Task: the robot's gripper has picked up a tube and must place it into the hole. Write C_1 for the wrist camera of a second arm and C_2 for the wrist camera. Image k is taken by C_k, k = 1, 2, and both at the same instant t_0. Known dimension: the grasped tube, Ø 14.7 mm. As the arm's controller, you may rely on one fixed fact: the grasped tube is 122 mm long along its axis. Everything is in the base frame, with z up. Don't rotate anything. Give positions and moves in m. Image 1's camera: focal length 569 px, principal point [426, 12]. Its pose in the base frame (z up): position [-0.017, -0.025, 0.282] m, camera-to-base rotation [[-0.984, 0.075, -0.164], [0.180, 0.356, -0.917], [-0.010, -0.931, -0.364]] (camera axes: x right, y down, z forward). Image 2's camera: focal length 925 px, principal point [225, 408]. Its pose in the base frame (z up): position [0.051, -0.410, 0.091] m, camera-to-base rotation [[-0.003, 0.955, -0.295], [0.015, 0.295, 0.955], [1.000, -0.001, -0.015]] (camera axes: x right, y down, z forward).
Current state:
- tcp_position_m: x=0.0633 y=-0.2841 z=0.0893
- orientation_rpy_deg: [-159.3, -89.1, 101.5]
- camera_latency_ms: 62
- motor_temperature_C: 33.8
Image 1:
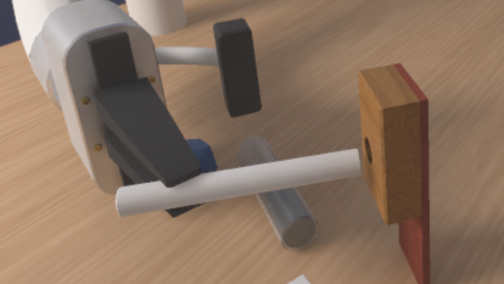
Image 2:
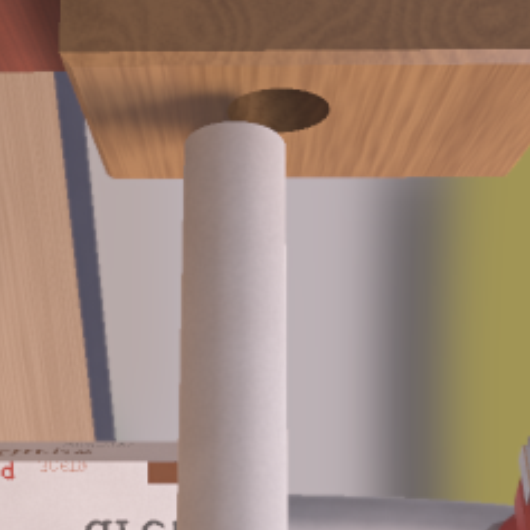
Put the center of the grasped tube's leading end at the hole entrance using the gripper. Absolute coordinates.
x=0.0575 y=-0.2845 z=0.0957

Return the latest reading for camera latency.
62 ms
